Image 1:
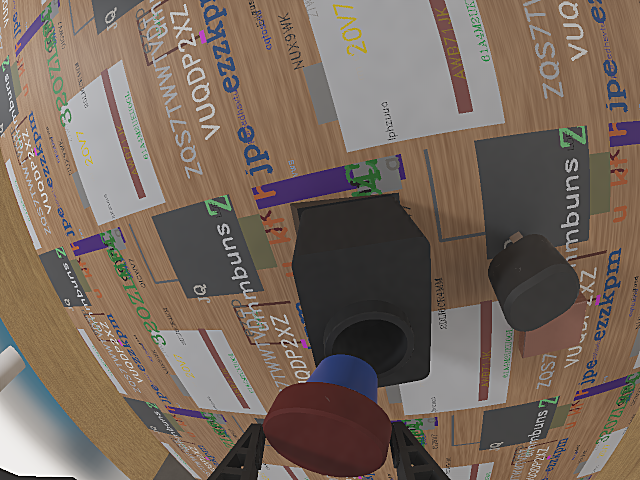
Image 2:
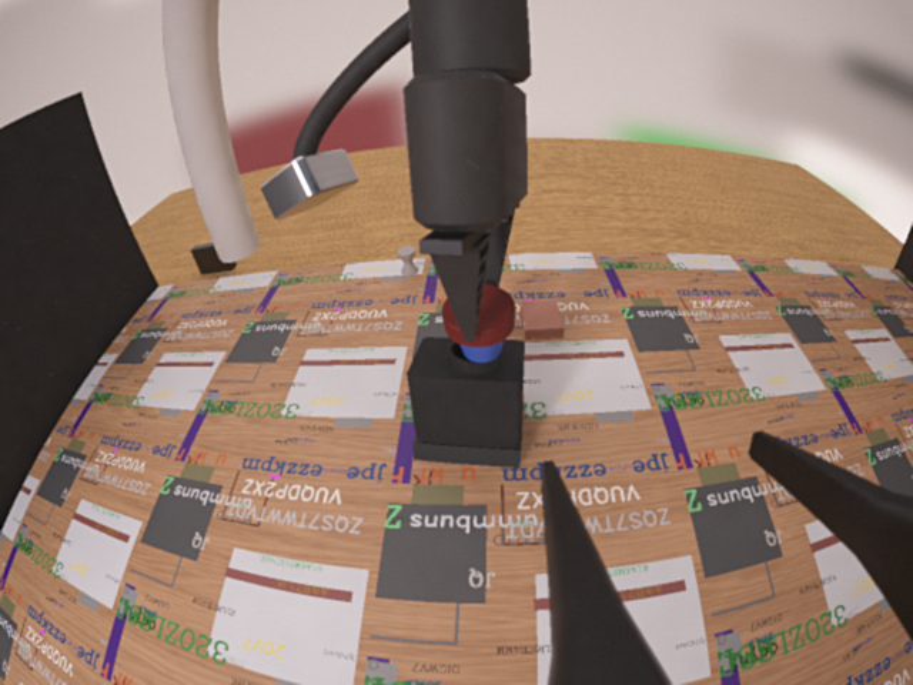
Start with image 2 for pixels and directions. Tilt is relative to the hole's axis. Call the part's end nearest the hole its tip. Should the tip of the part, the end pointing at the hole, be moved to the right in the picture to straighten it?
No
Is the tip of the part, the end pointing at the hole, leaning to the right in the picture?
Yes
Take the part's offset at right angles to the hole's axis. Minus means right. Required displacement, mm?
5.0 mm
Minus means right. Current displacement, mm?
-5.0 mm
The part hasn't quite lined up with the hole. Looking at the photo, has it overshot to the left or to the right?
It has overshot to the right.
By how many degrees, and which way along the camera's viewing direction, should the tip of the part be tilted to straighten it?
16° toward the camera
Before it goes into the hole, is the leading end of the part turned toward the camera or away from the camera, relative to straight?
away
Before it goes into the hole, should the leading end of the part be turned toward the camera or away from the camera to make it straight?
toward
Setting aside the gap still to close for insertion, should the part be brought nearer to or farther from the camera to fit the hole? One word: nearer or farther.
farther
